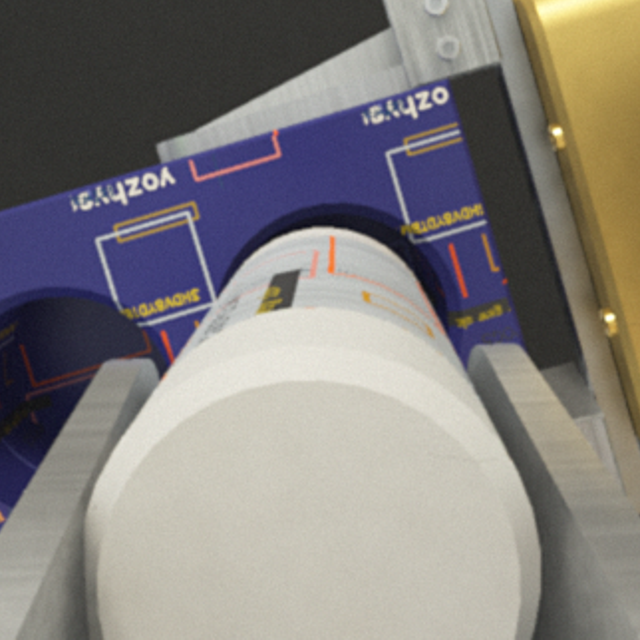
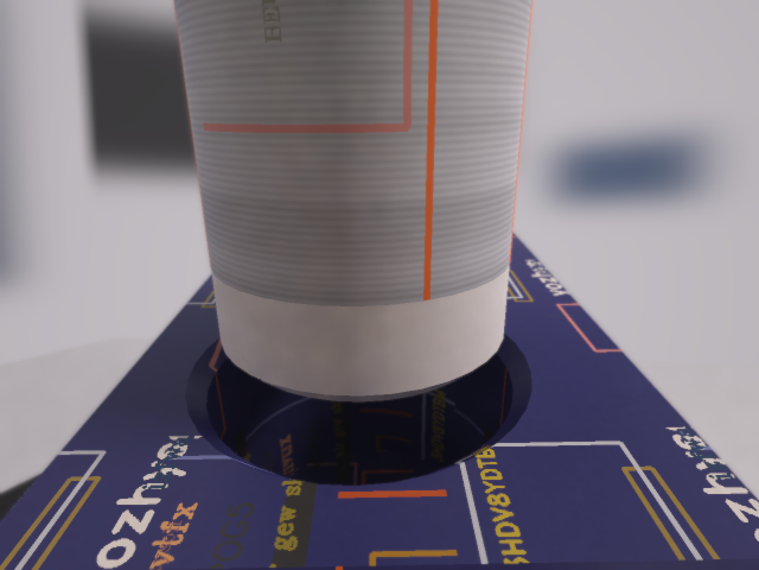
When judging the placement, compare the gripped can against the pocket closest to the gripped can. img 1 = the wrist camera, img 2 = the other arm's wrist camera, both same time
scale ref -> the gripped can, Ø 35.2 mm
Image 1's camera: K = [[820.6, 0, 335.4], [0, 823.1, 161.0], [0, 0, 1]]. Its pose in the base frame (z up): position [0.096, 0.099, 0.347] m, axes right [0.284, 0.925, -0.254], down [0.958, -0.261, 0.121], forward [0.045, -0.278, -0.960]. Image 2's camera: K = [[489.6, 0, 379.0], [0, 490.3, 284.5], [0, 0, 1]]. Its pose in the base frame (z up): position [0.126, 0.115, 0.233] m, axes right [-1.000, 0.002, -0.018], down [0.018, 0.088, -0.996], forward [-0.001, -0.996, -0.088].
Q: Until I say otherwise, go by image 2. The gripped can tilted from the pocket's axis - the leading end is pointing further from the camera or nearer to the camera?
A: nearer
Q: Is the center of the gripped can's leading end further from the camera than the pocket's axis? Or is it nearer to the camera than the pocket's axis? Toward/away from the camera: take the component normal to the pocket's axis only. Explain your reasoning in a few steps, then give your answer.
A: Image 2: leading end at (363, 333), pocket at (360, 360)
Image 1: leading end at (324, 333), pocket at (338, 327)
Let g be the gap along the axis, d the offset away from image 2's camera, and s the offset to the right in image 2
s ≈ 0.6 mm
In image 2 it looks 3.4 mm out along the axis: 0.86 g + 0.52 d = 3.4
In image 1 it looks -2.4 mm across the axis (right is positive): -0.99 d - 0.17 s = -2.4
Solving: g = 2.5 mm, d = 2.3 mm
Answer: further
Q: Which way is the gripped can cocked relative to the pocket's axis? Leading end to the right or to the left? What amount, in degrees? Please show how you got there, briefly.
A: Leading end at (363, 333)
30 mm back along its center line: (357, 84)
If it were straight, that would be at (355, 83)
The difference has a component of 1.9 px to the right
At about 9.29 px/mm, that's 1.9 / 9.29 = 0.2 mm
Its tail end leans asin(0.2 / 30) = 0° that way
Answer: 0 degrees
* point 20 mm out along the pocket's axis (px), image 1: (343, 361)
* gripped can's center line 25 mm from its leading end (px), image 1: (321, 380)
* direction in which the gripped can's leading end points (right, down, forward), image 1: [0.00, -0.04, 1.00]
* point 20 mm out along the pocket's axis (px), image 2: (354, 205)
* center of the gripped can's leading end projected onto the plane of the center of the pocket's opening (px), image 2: (364, 350)
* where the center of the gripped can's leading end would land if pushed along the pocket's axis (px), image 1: (324, 329)
